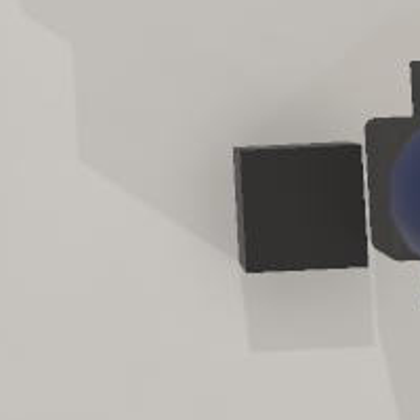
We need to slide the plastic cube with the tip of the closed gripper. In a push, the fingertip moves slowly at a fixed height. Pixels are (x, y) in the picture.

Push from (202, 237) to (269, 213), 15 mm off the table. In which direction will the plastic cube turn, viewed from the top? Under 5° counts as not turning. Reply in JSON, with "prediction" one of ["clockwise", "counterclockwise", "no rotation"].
{"prediction": "no rotation"}
